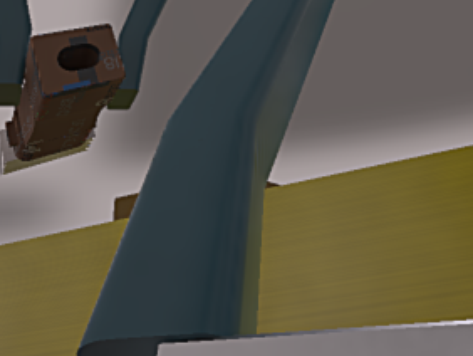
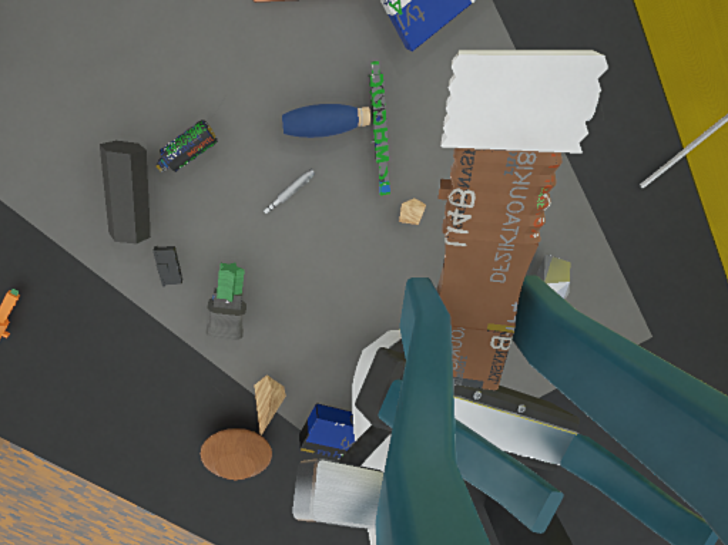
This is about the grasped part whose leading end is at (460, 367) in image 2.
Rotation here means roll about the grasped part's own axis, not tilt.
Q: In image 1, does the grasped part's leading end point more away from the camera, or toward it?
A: Toward
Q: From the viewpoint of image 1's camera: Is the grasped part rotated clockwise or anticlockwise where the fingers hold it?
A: Anticlockwise
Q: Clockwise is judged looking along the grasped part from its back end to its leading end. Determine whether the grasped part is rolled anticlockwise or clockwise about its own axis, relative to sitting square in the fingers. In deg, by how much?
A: 19° clockwise
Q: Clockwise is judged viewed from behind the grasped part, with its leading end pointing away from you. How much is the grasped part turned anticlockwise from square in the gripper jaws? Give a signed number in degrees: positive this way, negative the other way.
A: -19
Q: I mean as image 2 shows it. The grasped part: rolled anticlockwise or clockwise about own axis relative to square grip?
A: Clockwise
